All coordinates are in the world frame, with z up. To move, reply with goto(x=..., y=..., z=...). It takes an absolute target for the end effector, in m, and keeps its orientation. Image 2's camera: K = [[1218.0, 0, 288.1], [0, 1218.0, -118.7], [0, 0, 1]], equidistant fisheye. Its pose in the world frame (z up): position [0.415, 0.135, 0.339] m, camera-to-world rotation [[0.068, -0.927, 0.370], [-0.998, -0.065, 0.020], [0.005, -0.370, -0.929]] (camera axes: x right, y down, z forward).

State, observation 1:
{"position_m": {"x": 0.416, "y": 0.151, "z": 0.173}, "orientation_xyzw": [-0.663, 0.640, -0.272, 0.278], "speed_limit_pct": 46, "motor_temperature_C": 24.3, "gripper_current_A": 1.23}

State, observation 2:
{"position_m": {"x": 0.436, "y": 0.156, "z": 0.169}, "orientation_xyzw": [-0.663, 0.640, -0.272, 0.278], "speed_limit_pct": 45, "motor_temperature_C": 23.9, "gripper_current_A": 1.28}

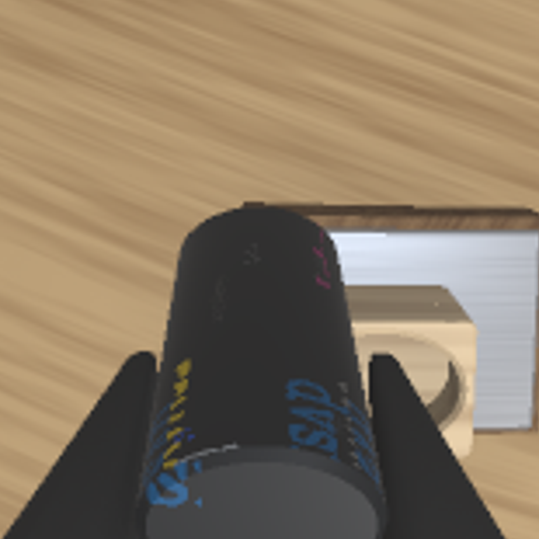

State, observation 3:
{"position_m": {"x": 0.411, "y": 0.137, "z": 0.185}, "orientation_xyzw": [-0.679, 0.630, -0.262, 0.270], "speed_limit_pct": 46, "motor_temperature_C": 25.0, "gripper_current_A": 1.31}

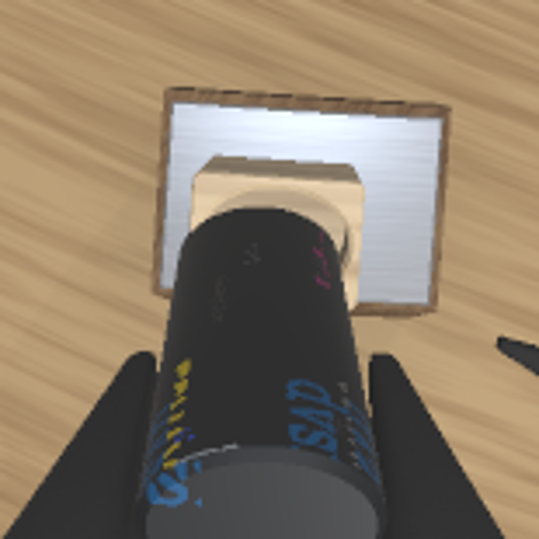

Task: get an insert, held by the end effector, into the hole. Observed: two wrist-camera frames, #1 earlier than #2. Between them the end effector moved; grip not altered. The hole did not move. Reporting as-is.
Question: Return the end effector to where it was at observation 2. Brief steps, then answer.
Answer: Now at {"x": 0.411, "y": 0.137, "z": 0.185}
Move by {"x": 0.025, "y": 0.019, "z": -0.016}
x: 0.411 + 0.025 = 0.436
y: 0.137 + 0.019 = 0.156
z: 0.185 - 0.016 = 0.169
Answer: goto(x=0.436, y=0.156, z=0.169)
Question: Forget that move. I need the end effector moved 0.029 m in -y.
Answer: goto(x=0.411, y=0.108, z=0.185)
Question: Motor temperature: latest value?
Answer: 25.0 C
